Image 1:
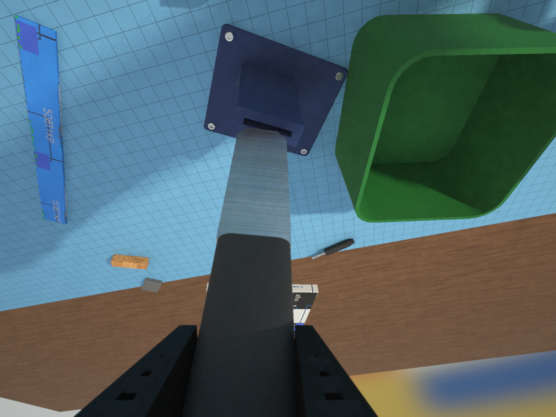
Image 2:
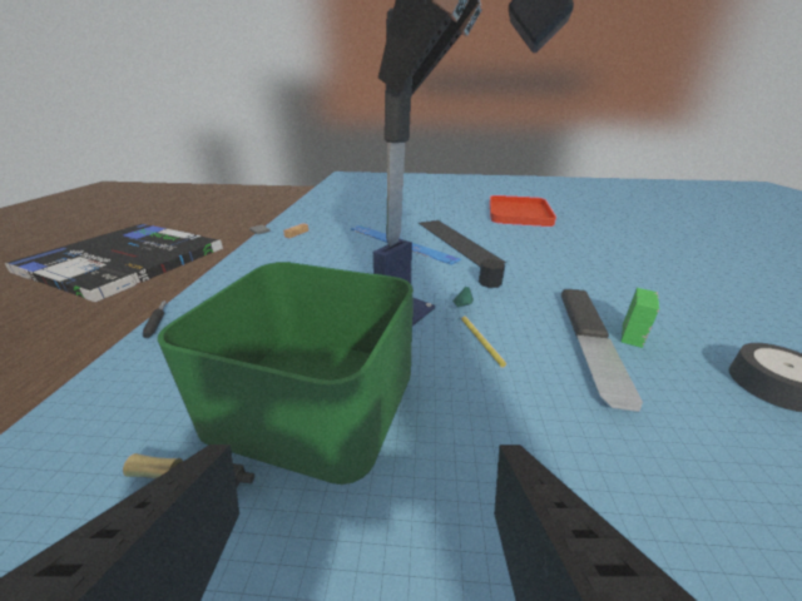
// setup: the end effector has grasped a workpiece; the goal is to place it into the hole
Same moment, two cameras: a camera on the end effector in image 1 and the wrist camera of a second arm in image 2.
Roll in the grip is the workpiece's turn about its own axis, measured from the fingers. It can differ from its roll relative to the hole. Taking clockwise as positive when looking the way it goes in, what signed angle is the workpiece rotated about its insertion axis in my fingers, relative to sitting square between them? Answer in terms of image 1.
7.8°

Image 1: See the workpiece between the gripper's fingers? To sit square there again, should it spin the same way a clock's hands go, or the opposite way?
It should spin the opposite way to a clock's hands, by 7.8°.

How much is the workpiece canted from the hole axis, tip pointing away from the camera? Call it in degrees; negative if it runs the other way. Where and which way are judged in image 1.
1.3

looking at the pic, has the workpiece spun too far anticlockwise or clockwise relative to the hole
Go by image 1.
anticlockwise

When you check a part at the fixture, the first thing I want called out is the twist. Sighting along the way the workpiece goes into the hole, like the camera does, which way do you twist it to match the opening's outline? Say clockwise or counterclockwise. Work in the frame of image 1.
clockwise

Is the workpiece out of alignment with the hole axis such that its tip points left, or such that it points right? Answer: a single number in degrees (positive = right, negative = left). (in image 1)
3.1
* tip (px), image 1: (262, 130)
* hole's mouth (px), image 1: (268, 127)
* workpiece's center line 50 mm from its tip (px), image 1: (257, 193)
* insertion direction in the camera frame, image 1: [-0.05, -0.70, 0.71]
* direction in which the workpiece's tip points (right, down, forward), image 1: [0.00, -0.69, 0.72]
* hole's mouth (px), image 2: (393, 246)
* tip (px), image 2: (393, 243)
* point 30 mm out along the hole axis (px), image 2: (392, 209)
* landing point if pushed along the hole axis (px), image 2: (393, 245)
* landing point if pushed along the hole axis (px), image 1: (262, 129)

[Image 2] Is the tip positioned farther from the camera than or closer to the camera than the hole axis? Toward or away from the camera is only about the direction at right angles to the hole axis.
farther

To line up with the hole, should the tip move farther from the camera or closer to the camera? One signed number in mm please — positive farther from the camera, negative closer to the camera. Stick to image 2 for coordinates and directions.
-3
